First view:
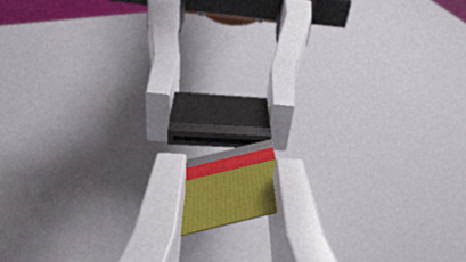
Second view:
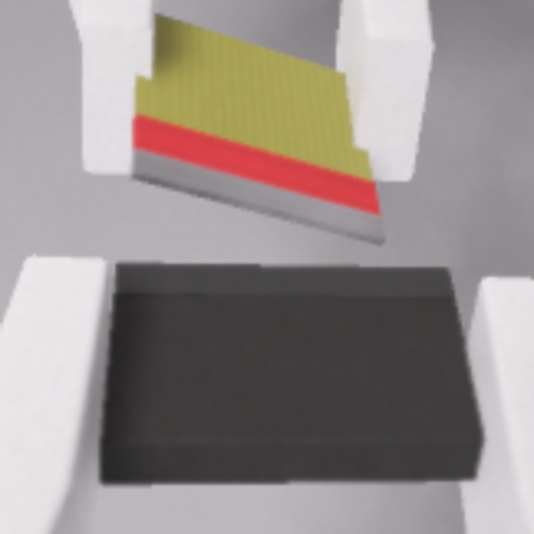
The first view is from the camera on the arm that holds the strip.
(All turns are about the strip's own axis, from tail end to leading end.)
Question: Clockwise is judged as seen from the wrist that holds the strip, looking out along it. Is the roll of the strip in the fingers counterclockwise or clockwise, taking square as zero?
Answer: Counterclockwise

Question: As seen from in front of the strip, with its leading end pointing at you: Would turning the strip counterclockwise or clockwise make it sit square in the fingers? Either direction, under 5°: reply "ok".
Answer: Counterclockwise

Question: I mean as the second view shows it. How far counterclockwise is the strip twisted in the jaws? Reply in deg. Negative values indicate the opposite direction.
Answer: -19

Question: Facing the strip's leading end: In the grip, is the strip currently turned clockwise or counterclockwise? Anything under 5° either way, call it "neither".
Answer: Clockwise

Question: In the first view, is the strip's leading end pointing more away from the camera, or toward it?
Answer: Away

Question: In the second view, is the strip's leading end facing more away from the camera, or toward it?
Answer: Toward
